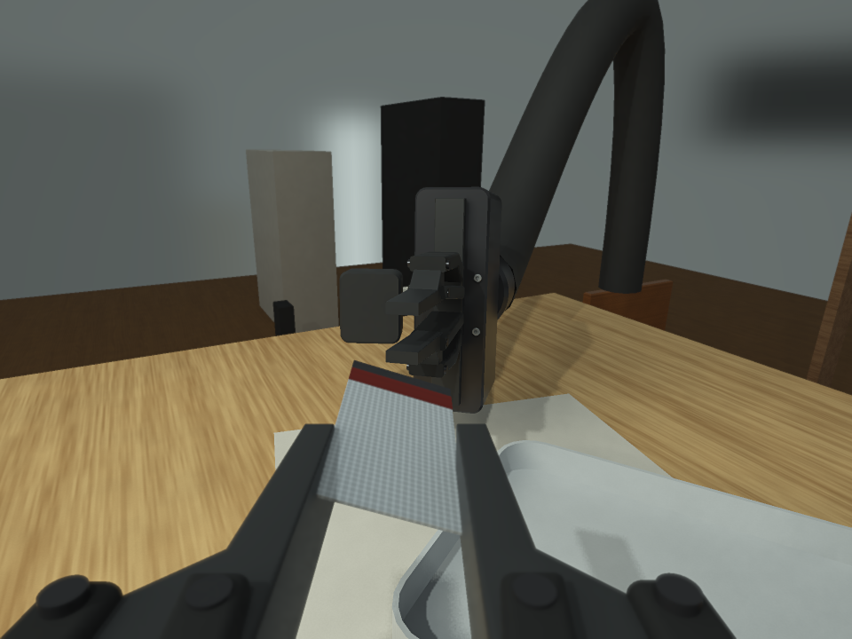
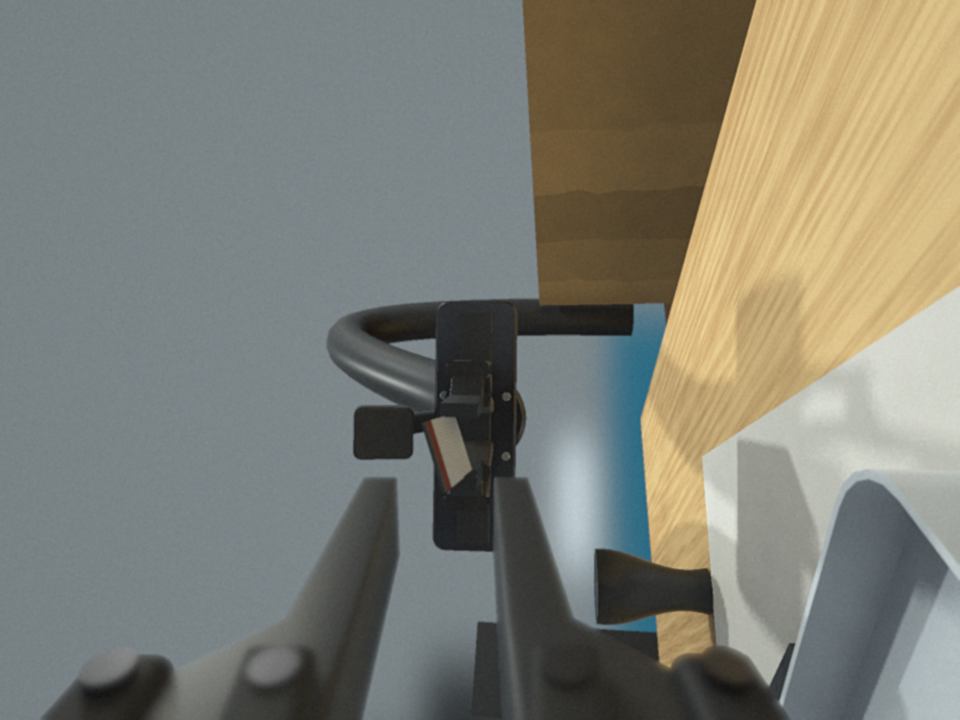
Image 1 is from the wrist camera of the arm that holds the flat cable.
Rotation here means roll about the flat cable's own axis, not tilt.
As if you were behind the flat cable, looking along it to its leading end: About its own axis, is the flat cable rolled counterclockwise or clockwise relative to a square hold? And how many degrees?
19° clockwise

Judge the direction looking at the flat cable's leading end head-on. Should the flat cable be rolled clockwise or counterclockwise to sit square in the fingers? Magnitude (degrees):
19° clockwise

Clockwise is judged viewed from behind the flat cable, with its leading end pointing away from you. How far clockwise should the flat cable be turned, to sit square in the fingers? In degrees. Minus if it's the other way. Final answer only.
-19

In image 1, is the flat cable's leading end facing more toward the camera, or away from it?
Away

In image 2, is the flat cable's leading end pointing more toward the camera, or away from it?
Toward

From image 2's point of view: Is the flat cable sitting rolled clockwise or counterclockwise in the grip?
Counterclockwise
